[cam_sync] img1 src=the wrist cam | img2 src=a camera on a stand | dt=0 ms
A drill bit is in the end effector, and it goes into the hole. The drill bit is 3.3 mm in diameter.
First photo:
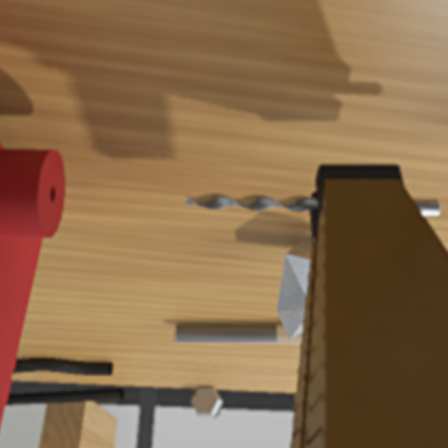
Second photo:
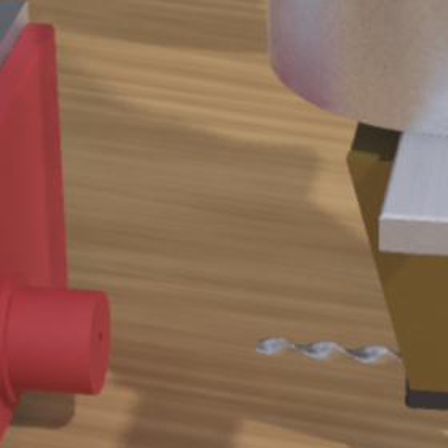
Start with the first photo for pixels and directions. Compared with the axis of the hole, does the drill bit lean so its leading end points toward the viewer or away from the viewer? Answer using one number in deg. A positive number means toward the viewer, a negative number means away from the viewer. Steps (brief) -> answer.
Leading end at [186, 200]
30 mm back along its center line: [338, 204]
If it were straight, that would be at [340, 201]
The difference has a component of 1.0 px away from the viewer
At about 1.07 px/mm, that's 1.0 / 1.07 = 0.9 mm
Its tail end leans asin(0.9 / 30) = 2° that way, so its leading end points toward the viewer
Final answer: 2

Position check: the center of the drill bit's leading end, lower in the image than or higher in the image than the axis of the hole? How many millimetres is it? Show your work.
Leading end at [186, 200], hole at [52, 193]
Gap along the axis ≈ 26.2 mm
Pushed straight in, it lands at [51, 200]
Its miss has a component of 6.9 px toward the bottom of the picture
Scale that way ≈ 5.19 px/mm
Offset = 6.9 / 5.19 = 1.3 mm
Final answer: Lower, 1.3 mm
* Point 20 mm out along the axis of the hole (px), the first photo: [155, 193]
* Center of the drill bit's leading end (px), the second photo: [258, 345]
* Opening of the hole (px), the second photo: [99, 343]
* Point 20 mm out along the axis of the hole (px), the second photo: [220, 351]
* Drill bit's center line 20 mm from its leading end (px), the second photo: [378, 355]
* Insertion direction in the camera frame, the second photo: [-1.00, -0.07, 0.00]
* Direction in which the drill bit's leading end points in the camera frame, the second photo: [-1.00, -0.08, 0.04]
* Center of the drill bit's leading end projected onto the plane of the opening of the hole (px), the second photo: [99, 335]

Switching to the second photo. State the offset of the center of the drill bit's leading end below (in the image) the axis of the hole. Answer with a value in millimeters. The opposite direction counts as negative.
-1.3

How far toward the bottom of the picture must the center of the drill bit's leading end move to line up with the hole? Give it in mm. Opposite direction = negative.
1.3

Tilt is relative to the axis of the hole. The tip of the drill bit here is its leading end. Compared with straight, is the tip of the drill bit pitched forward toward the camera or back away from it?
The tip is pitched back away from the camera.
